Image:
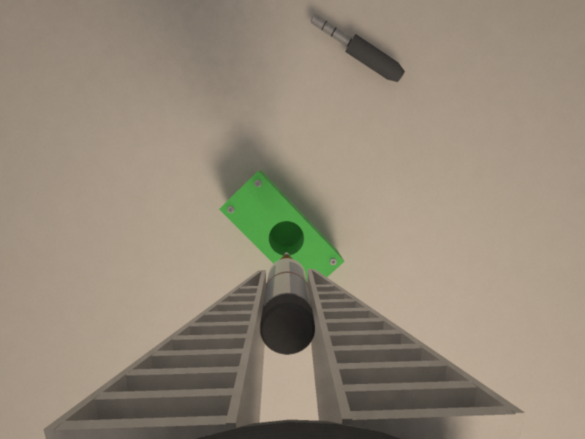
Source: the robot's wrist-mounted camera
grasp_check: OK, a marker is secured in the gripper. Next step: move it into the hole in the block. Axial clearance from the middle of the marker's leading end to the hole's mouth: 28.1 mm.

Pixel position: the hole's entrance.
(286, 238)

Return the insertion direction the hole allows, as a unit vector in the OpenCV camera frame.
[-0.03, -0.15, 0.99]

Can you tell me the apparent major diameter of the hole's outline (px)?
35 px

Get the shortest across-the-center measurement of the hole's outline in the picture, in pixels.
34 px

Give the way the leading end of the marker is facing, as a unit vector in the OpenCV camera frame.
[-0.03, -0.15, 0.99]

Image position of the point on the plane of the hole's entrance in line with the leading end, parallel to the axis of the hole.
(286, 242)

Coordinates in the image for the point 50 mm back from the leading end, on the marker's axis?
(286, 284)

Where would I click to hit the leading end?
(286, 253)

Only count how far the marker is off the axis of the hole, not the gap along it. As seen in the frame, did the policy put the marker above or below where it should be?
Below

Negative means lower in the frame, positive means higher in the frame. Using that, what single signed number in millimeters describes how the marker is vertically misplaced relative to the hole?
-2.8 mm

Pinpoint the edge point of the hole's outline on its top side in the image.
(286, 221)
